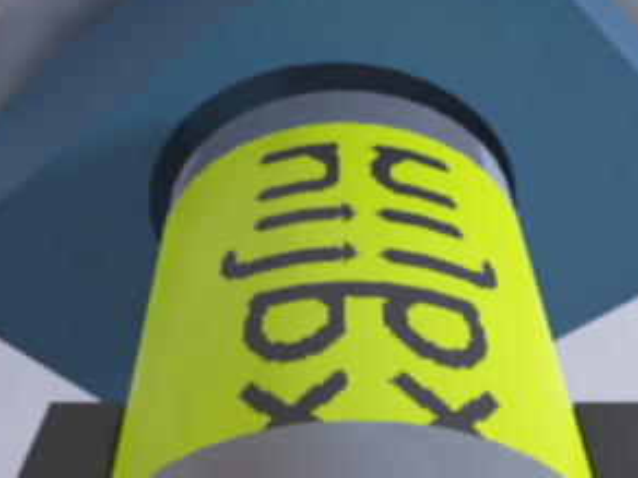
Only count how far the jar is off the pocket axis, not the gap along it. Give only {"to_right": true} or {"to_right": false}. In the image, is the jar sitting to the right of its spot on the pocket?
{"to_right": true}

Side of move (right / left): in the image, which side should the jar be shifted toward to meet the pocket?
Left
